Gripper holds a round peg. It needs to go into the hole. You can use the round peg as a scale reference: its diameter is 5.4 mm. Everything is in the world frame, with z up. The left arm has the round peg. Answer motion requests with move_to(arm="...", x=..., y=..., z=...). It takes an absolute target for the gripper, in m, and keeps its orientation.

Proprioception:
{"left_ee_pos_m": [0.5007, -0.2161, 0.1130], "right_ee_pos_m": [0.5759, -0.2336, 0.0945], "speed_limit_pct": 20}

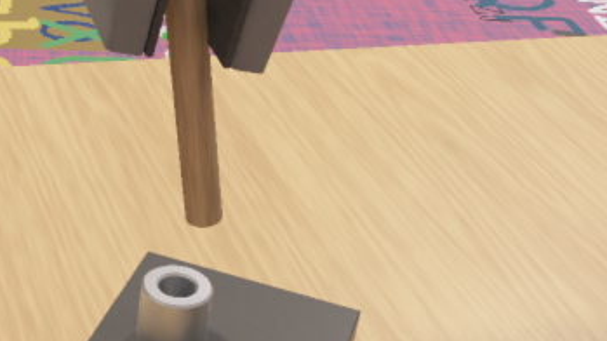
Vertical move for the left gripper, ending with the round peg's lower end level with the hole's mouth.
move_to(arm="left", x=0.5007, y=-0.2161, z=0.0989)
